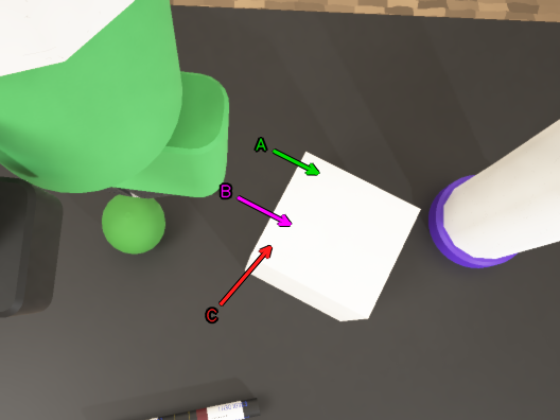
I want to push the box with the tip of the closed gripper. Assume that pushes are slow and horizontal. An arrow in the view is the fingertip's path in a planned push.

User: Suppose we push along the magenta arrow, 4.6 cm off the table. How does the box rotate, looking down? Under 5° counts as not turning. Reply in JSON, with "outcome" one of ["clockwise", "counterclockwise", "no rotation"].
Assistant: {"outcome": "no rotation"}
